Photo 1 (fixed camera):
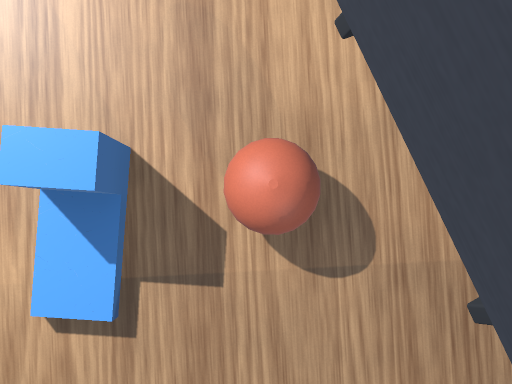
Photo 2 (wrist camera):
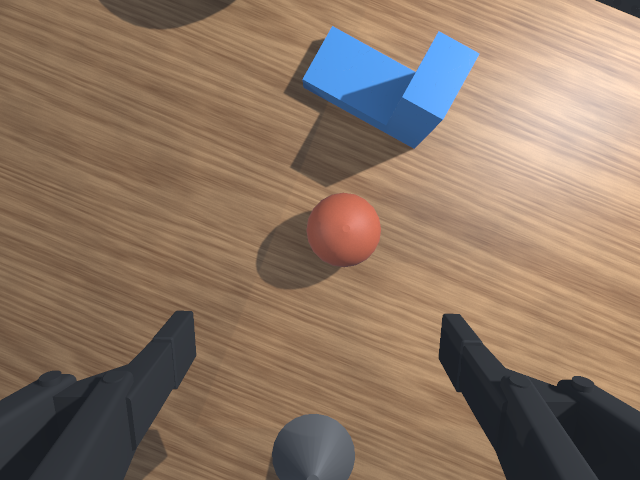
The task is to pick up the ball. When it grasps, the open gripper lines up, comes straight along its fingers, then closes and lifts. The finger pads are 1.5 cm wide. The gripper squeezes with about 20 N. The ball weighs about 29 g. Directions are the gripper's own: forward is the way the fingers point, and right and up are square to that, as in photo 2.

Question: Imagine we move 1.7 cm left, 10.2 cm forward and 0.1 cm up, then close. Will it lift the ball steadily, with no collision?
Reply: No

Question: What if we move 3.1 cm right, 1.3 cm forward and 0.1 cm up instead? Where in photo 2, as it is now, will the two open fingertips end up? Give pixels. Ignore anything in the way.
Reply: (286, 314) and (510, 317)

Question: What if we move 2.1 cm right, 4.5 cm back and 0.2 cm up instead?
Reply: (226, 419) and (586, 423)

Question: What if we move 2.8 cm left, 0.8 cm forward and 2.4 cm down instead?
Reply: (133, 381) and (356, 383)

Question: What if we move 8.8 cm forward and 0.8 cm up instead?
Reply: (242, 246) and (394, 248)
